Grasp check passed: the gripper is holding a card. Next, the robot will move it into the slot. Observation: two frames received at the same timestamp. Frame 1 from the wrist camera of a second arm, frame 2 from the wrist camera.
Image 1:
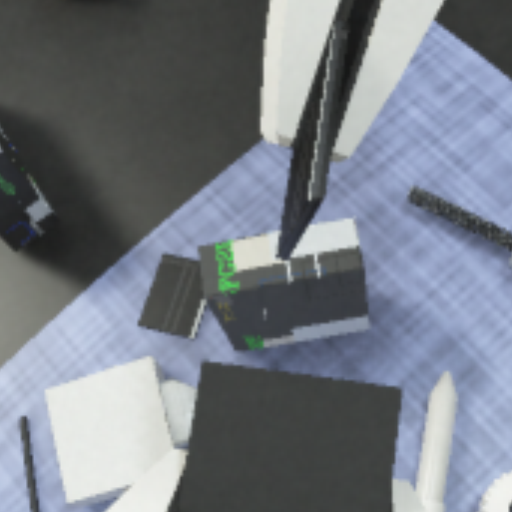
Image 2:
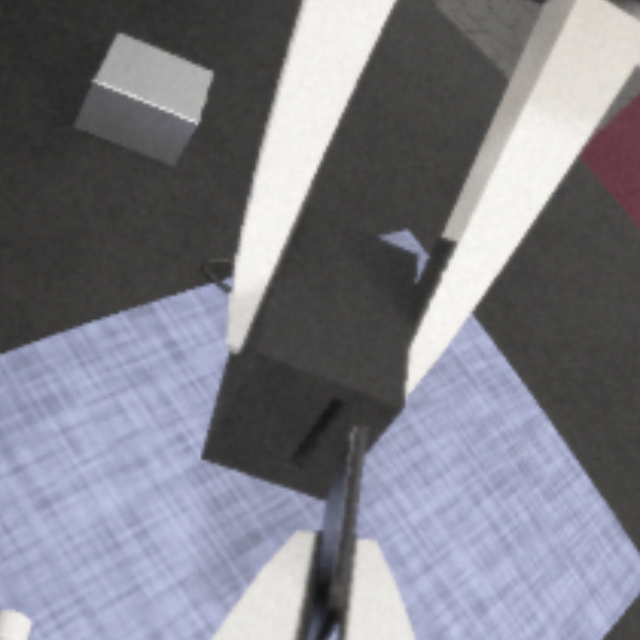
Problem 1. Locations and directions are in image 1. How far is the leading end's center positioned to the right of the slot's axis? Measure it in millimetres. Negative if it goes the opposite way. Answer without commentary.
-1.0
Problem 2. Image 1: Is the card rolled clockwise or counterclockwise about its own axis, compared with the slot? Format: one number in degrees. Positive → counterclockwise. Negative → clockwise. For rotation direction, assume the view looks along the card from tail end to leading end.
12
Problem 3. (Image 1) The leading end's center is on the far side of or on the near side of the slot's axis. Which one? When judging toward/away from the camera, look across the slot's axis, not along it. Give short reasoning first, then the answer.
Image 1: leading end at (298, 232), slot at (279, 397)
Image 2: leading end at (345, 467), slot at (314, 436)
Let g be the gap along the axis, d the offset away from image 1's camera, and s the offset to the right in image 1
s ≈ -1.0 mm
In image 1 it looks 24.9 mm out along the axis: 0.97 g - 0.23 d = 24.9
In image 2 it looks 4.2 mm out along the axis: 0.79 g + 0.59 d - 0.15 s = 4.2
Solving: g = 20.7 mm, d = -20.9 mm
Answer: near side
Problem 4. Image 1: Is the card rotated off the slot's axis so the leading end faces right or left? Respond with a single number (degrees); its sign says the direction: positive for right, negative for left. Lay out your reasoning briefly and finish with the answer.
Leading end at (298, 232)
20 mm back along its center line: (314, 120)
If it were straight, that would be at (314, 120)
The difference has a component of 0.0 px right
At about 6.35 px/mm, that's 0.0 / 6.35 = 0.0 mm
Its tail end leans asin(0.0 / 20) = 0° that way
Answer: 0
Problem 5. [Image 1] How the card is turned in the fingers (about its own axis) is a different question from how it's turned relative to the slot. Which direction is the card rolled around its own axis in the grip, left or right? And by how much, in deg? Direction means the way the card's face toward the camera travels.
8 degrees left
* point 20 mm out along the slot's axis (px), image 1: (296, 286)
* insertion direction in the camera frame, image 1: [-0.14, 0.98, -0.17]
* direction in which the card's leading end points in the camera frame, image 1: [-0.14, 0.98, -0.17]
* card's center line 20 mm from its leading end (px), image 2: (330, 572)
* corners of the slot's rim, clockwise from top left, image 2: (332, 399), (344, 404), (297, 468), (286, 464)
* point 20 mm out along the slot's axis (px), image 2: (299, 520)
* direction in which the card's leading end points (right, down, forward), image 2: [0.11, -0.85, 0.52]
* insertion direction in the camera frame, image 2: [0.11, -0.85, 0.52]
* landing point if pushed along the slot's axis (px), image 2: (358, 376)
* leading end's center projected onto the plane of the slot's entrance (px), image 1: (278, 363)
